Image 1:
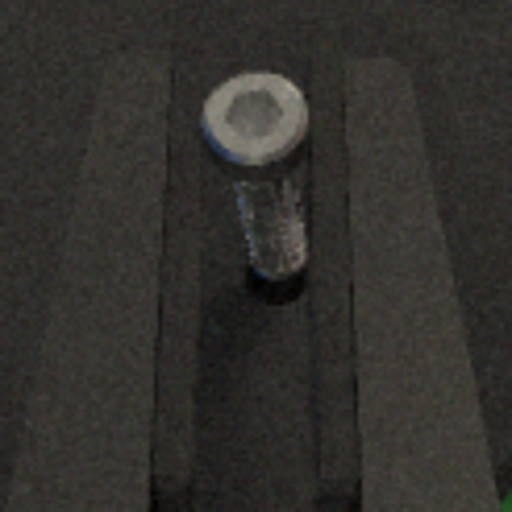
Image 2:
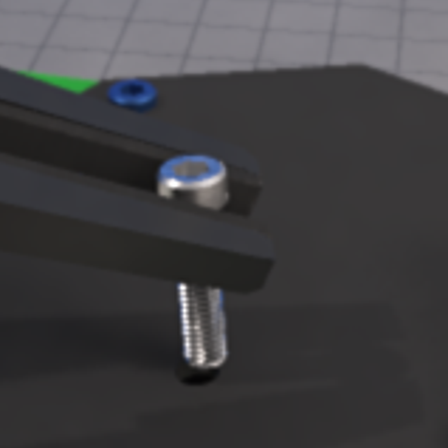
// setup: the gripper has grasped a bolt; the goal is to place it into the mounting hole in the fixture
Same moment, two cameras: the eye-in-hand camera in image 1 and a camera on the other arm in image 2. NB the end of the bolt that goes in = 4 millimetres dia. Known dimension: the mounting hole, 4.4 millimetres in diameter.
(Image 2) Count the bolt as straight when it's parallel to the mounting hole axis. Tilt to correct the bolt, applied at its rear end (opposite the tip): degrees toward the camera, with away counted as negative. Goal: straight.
6°

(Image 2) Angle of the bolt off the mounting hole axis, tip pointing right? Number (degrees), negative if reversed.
+1
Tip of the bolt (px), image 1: (277, 253)
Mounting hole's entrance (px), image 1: (276, 276)
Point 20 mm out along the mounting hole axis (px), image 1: (288, 141)
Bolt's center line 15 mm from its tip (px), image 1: (261, 156)
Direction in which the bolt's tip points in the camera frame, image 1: [0.10, 0.49, 0.87]
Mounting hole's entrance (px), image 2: (197, 371)
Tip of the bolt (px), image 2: (206, 357)
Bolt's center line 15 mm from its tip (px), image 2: (195, 223)
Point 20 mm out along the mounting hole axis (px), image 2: (186, 201)
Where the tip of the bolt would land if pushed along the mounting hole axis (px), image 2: (206, 370)
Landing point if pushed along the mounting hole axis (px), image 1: (276, 263)
